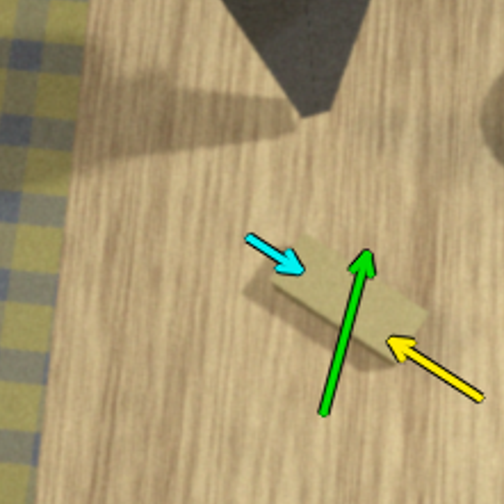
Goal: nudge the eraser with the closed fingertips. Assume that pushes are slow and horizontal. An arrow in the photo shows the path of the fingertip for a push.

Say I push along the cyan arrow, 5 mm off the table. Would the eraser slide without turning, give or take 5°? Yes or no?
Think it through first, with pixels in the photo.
The push goes from (249, 238) to (299, 270).
In the photo, it goes mostly right.
The center of mass is at (349, 301).
The push's line passes through the center of mass.
Pushing right, through the center of mass, slides it with almost no turn.
Answer: Yes
